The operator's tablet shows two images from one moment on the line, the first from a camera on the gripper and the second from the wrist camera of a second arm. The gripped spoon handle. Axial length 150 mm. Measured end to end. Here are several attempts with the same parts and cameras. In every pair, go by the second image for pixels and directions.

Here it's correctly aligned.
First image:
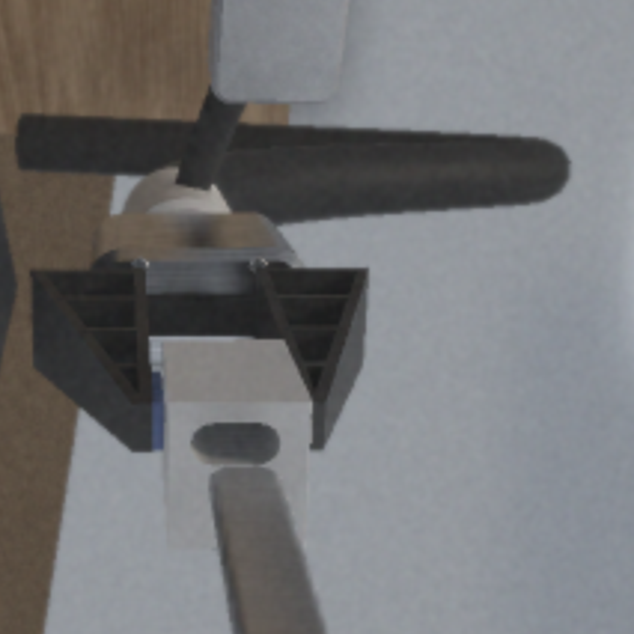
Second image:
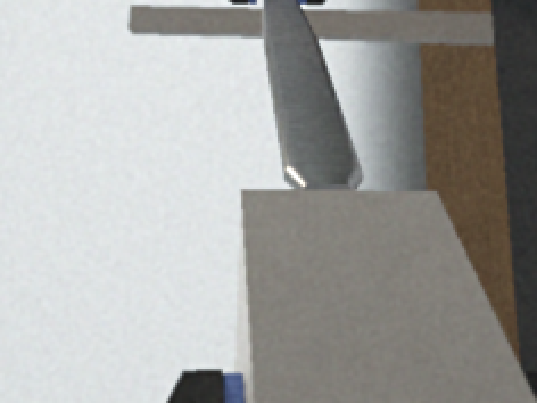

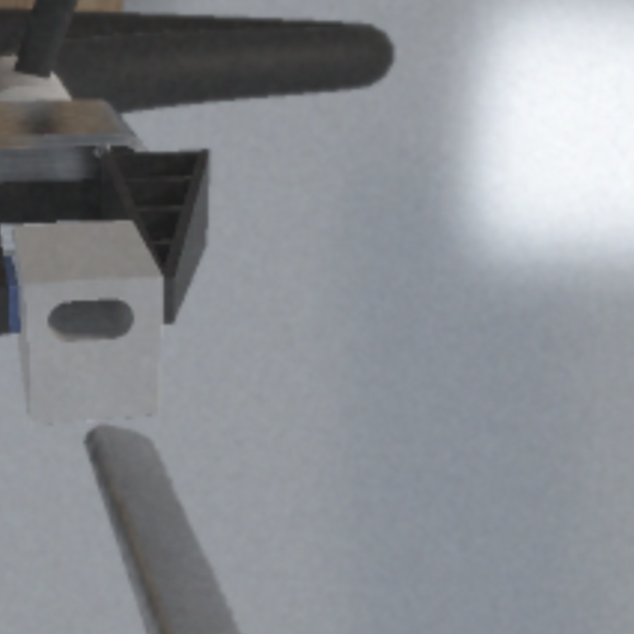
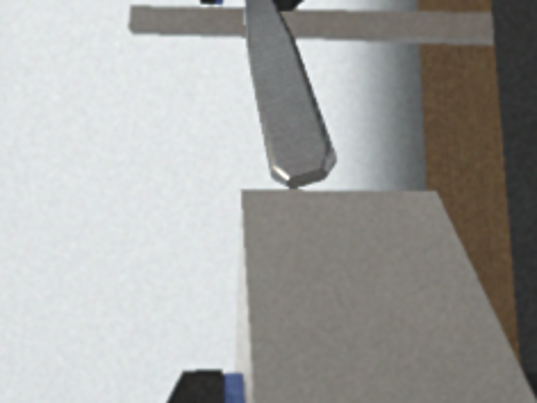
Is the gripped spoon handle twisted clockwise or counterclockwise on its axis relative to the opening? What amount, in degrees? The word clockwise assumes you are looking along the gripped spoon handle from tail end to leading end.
19° clockwise
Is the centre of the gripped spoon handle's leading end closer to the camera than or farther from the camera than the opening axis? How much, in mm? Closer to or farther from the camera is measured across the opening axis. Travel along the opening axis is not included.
8.6 mm farther
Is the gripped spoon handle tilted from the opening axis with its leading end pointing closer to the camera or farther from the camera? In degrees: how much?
1° farther
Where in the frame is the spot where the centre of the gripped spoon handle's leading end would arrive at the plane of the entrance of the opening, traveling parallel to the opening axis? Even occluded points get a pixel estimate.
(331, 295)

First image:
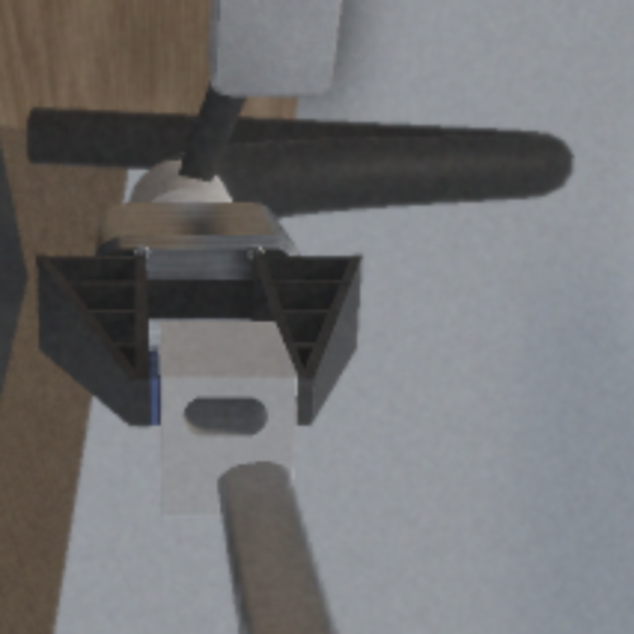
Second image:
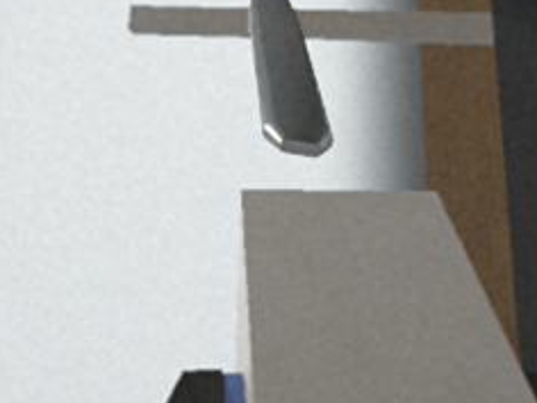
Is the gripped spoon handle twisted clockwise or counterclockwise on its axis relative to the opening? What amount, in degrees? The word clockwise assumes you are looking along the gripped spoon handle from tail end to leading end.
10° counterclockwise
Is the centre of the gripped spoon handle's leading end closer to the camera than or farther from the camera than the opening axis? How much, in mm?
0.7 mm closer
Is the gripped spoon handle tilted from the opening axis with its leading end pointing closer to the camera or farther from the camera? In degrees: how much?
0°
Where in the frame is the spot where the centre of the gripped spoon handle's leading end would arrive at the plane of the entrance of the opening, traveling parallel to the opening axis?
(319, 241)

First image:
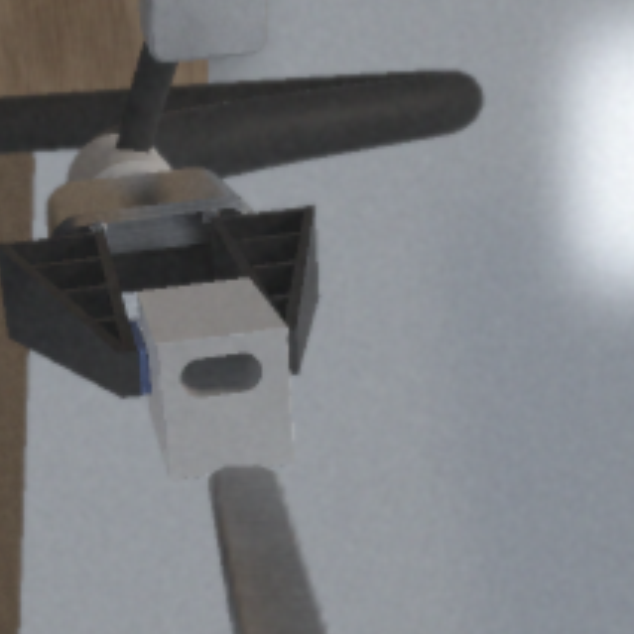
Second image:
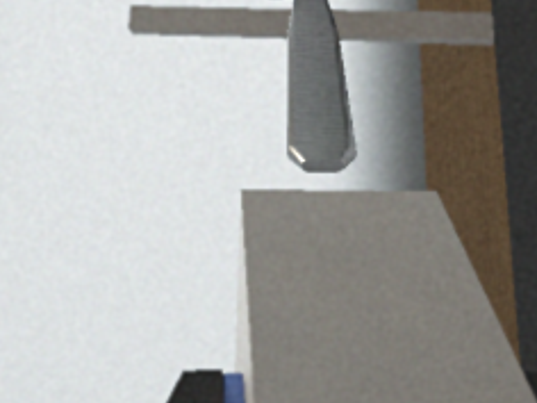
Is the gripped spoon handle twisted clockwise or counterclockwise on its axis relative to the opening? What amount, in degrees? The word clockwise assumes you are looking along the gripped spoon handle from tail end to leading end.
6° clockwise
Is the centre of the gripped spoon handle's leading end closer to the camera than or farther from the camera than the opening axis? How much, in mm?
7.0 mm farther
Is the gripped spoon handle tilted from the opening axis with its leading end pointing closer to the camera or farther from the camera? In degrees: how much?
0°
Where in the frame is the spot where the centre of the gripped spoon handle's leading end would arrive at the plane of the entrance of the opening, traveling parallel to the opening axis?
(351, 282)

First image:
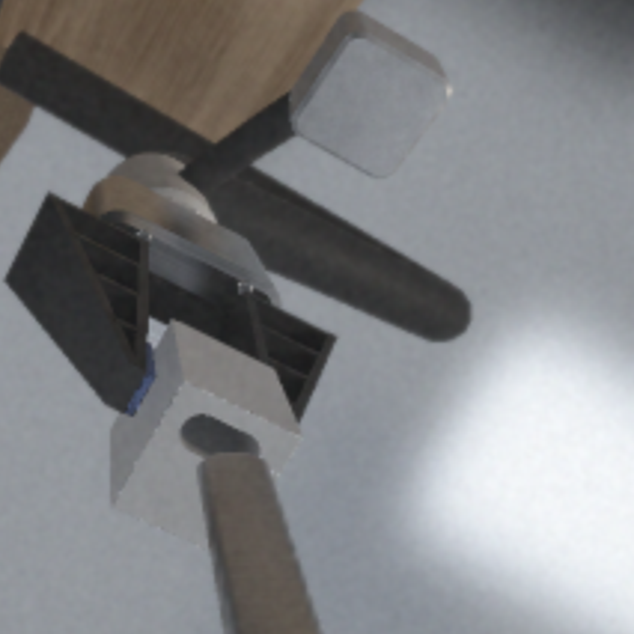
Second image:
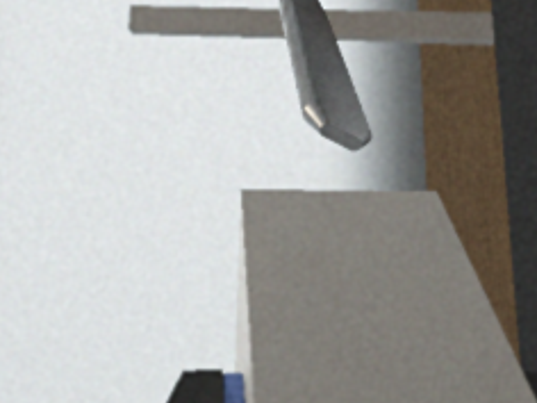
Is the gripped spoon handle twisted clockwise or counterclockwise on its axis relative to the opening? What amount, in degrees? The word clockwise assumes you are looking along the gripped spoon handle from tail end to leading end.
28° counterclockwise
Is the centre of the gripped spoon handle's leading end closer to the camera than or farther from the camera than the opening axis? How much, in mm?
4.0 mm closer
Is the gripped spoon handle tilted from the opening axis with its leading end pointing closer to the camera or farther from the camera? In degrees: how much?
0°
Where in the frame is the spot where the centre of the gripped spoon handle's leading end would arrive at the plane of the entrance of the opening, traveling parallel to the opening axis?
(363, 210)
